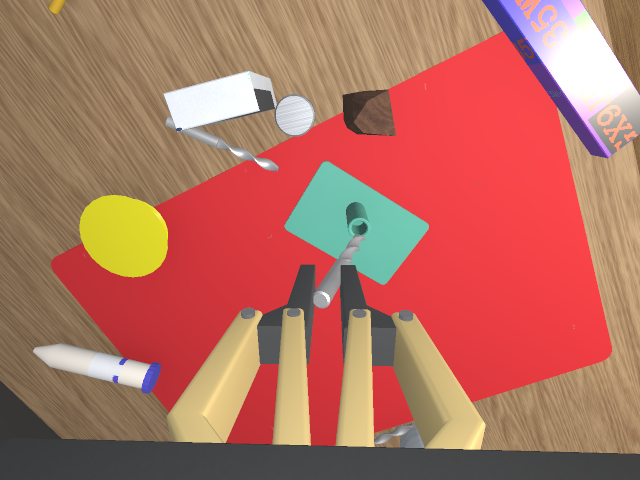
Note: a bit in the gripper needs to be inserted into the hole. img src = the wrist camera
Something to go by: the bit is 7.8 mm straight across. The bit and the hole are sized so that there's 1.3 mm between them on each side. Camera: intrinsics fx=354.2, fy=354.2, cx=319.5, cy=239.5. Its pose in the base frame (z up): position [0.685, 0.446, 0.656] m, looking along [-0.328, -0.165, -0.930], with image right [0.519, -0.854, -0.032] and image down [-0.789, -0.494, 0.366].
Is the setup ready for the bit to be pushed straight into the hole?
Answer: Not yet. Tilt the bit's rear end 14° right and 6° away from the camera, pivoting on its leading end. Move the bit 1.7 mm away from the camera. Then guide it straight in.

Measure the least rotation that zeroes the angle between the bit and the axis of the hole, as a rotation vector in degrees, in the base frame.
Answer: [14, 5, 0]

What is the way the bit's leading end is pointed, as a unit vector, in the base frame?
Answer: [0.09, -0.25, -0.97]

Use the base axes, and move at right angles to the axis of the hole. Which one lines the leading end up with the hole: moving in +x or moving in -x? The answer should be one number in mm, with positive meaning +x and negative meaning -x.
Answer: -0.6
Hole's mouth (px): (359, 228)
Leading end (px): (359, 237)
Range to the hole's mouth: 24.0 cm
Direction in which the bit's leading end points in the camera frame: [0.29, -0.30, 0.91]
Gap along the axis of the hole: 20.0 mm
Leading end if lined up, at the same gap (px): (361, 239)
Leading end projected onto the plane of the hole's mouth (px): (357, 226)
